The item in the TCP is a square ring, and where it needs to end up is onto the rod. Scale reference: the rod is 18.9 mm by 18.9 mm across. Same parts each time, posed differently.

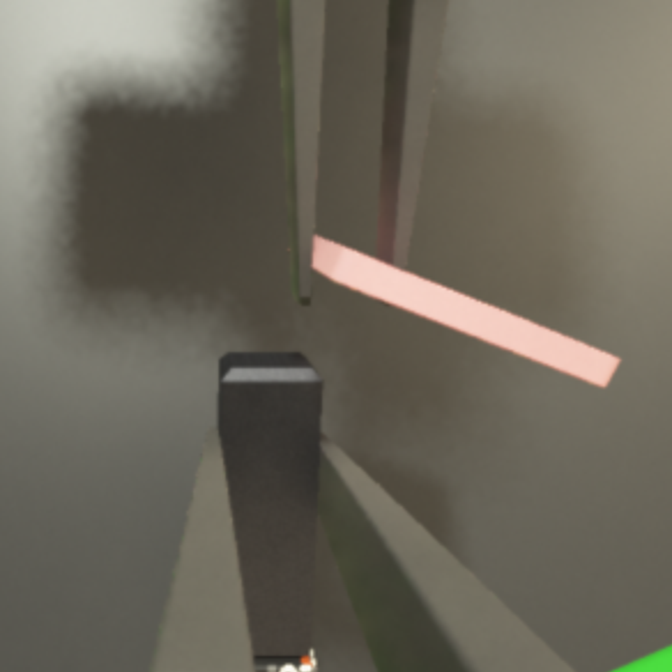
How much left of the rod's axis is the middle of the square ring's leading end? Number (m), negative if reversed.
-0.029
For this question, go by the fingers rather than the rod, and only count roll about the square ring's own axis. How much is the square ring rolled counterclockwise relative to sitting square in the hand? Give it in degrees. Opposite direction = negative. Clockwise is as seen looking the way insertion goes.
1
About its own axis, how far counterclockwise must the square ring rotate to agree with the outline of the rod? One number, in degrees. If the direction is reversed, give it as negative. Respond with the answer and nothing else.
-1
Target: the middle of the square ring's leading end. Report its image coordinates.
[424, 310]

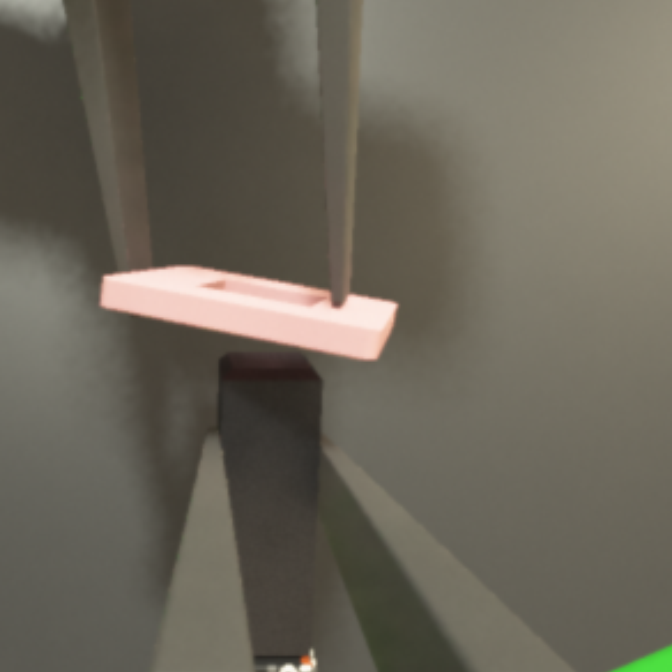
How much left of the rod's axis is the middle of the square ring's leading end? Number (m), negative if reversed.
0.002
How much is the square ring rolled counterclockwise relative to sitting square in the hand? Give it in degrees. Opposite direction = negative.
0
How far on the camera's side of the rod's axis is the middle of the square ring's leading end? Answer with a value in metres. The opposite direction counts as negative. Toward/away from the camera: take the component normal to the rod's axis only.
-0.007
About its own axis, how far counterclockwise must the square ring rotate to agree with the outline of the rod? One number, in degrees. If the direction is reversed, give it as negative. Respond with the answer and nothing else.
18
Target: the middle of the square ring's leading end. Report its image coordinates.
[260, 317]

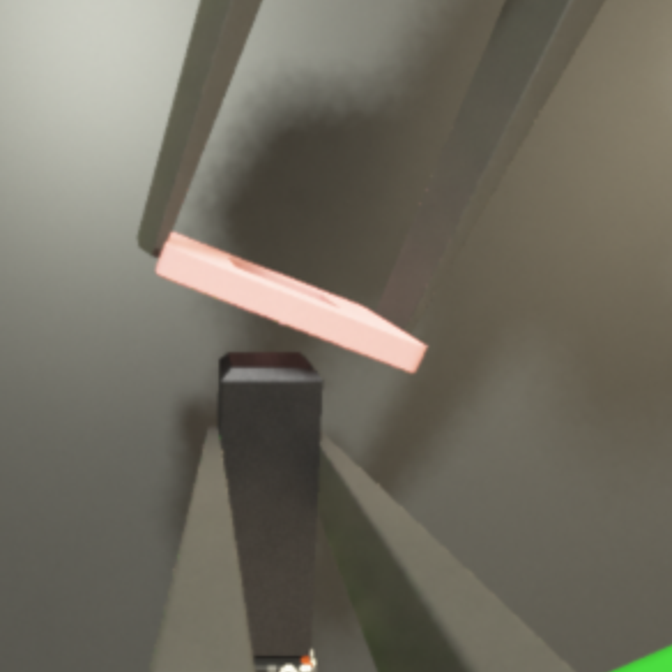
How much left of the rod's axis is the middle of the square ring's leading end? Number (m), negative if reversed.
-0.001
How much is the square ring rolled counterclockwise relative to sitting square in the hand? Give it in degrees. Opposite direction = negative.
-20
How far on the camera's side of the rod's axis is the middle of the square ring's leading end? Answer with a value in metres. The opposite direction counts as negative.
-0.011
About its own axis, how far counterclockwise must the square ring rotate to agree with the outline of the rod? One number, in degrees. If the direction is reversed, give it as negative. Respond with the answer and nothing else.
-1
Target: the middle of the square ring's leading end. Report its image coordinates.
[271, 305]

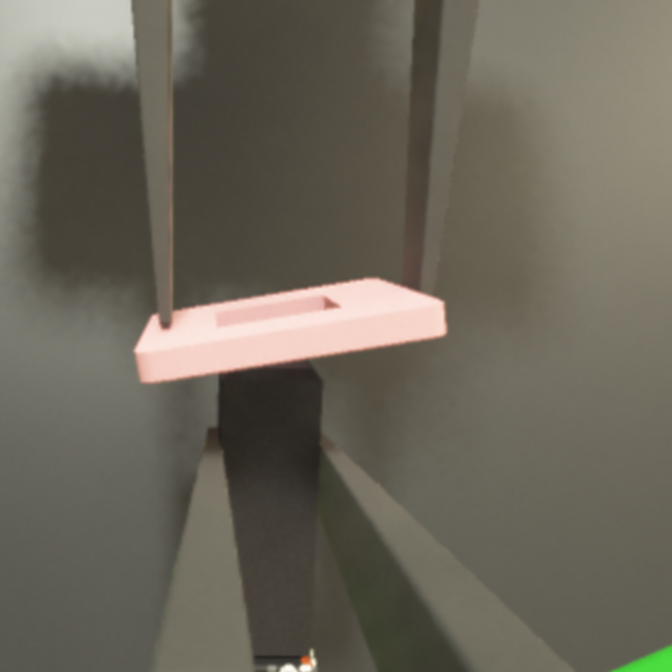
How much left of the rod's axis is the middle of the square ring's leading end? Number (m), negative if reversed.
-0.002
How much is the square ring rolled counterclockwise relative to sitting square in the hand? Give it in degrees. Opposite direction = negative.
0
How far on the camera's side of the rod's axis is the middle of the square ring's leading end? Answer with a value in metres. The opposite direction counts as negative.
0.002
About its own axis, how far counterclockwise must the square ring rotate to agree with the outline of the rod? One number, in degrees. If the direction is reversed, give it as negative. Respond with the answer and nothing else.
1
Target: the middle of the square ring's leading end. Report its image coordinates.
[277, 336]
